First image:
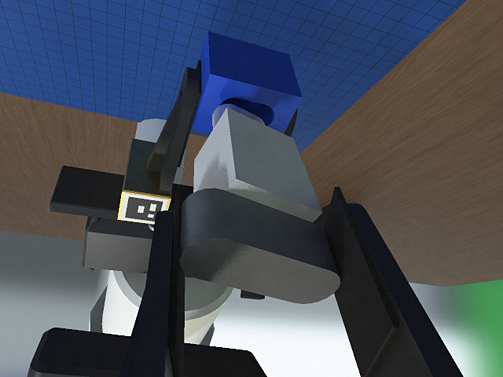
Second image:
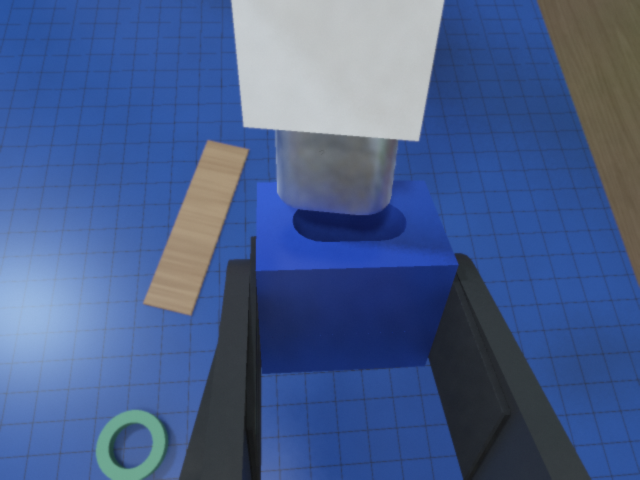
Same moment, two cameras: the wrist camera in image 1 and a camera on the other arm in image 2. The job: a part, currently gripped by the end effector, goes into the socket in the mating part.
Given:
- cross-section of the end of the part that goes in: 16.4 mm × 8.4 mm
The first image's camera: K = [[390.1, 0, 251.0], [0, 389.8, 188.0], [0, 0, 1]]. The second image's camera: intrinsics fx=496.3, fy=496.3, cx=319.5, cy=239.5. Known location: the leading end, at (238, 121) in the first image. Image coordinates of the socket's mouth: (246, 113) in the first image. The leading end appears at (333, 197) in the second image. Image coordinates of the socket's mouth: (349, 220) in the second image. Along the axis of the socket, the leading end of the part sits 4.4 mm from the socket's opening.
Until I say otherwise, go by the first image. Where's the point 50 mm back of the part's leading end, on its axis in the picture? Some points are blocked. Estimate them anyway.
(262, 257)
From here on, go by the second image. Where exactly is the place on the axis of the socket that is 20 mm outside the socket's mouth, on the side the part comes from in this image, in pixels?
(363, 96)
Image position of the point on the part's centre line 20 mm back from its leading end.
(340, 55)
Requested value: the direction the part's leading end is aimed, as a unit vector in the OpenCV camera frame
[-0.03, 0.80, 0.59]
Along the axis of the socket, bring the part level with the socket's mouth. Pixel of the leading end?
(331, 220)
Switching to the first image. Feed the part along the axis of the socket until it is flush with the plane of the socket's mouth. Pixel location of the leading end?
(237, 112)
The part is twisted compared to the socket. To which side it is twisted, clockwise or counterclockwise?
Clockwise
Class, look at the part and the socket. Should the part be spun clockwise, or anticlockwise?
anticlockwise
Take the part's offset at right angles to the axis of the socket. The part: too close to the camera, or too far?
Too close
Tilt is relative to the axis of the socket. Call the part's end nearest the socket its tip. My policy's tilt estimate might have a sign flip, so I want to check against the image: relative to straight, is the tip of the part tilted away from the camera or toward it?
The tip is tilted away from the camera.
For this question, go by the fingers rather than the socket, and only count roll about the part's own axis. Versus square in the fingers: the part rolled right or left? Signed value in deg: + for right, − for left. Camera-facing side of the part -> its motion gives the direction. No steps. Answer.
28
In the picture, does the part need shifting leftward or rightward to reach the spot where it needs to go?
It needs shifting rightward.
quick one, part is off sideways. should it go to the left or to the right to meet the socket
to the right
